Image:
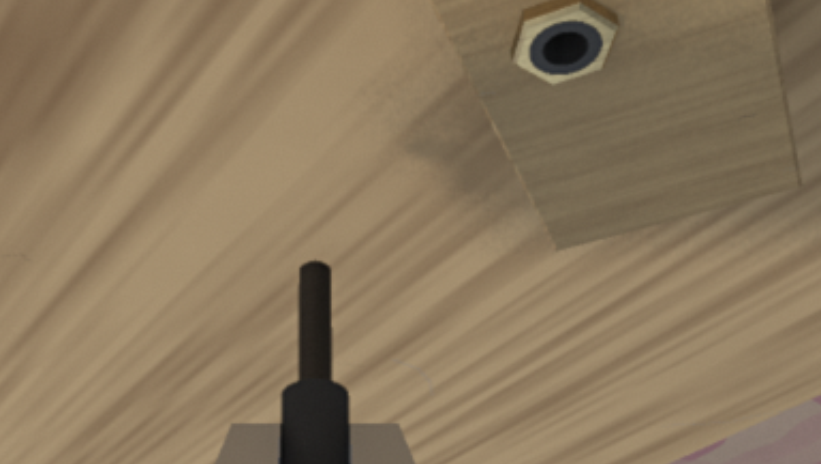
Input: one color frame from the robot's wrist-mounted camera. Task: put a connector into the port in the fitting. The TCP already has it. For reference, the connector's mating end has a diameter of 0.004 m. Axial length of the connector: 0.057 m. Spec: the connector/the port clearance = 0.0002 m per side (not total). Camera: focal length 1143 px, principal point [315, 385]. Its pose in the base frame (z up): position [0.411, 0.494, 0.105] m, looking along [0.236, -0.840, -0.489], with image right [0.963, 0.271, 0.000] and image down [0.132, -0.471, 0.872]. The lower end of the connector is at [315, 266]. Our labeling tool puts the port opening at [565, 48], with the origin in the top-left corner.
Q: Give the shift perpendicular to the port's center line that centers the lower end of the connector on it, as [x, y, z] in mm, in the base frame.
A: [14.1, 39.8, 0.0]
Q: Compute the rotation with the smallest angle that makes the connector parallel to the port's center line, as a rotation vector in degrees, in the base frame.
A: [0, 0, 0]
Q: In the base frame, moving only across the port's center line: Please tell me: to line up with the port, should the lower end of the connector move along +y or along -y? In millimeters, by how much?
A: 39.8 mm +y
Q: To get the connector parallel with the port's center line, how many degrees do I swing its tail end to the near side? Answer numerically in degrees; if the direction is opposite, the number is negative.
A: 0.0
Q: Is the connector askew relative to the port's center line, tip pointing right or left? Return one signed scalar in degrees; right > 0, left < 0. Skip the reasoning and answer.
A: 0.0
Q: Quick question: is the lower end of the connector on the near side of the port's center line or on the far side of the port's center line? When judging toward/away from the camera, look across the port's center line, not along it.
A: far side
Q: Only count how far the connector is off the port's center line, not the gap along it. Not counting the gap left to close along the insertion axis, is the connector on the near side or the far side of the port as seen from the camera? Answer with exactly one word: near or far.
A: far
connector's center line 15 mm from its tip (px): [315, 372]
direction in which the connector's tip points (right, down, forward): [0.00, -0.87, 0.49]
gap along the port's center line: 1.5 mm
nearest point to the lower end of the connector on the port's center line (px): [567, 59]
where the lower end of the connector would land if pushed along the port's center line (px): [315, 257]
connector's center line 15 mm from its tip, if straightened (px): [315, 372]
